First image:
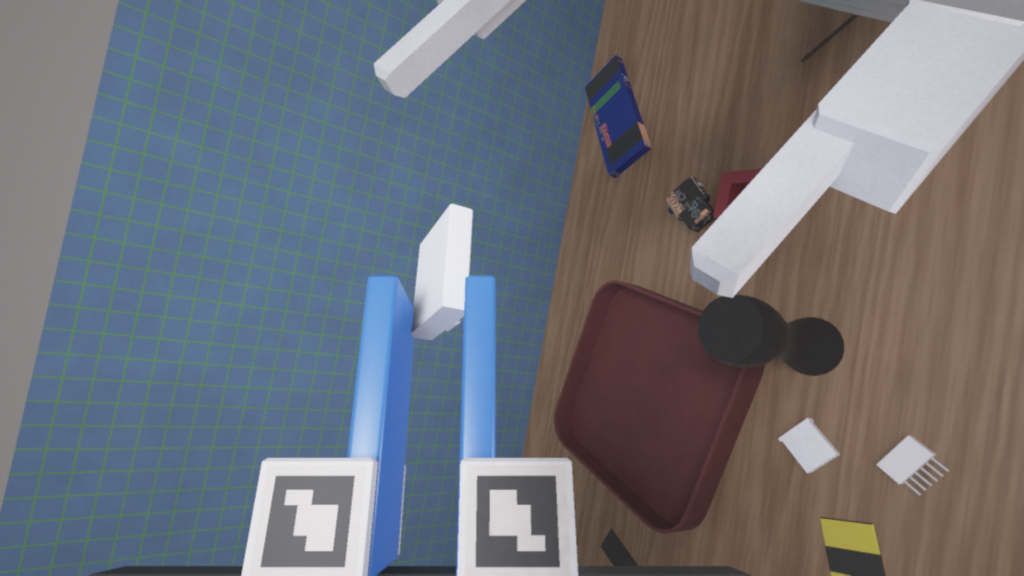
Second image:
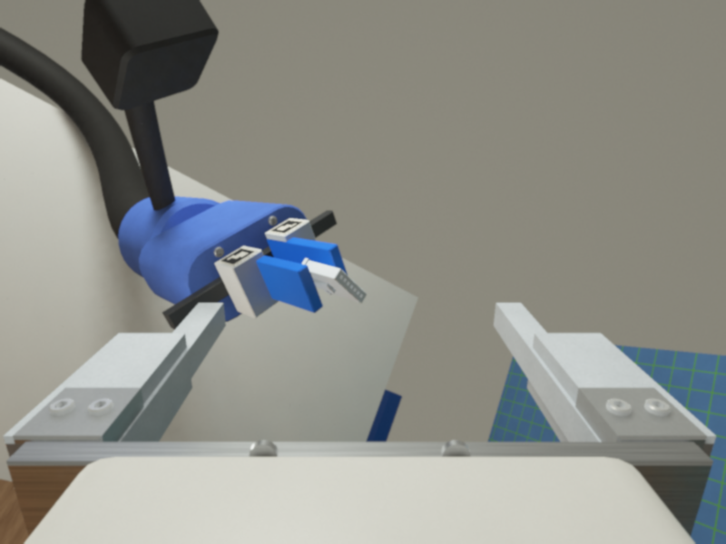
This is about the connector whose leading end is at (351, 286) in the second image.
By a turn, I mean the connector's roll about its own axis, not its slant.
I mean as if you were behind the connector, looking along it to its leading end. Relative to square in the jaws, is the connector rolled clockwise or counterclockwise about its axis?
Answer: clockwise
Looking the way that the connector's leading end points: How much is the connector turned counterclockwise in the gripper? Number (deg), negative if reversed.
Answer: -26
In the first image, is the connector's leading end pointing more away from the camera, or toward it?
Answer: away
